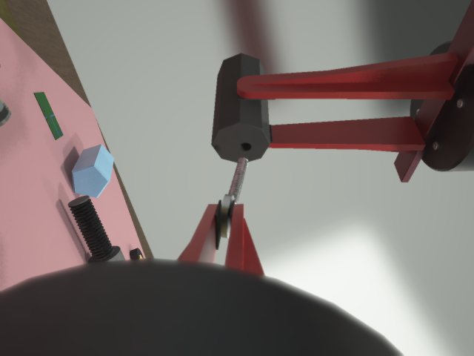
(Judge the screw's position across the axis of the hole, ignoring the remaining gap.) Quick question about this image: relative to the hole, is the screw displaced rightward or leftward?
It's displaced leftward.

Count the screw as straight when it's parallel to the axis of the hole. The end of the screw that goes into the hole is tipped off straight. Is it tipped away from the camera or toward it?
away

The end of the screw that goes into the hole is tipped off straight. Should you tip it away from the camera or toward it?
toward

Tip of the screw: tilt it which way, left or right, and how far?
10.1° to the left

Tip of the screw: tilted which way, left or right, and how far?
10.1° to the right

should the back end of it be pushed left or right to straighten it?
right
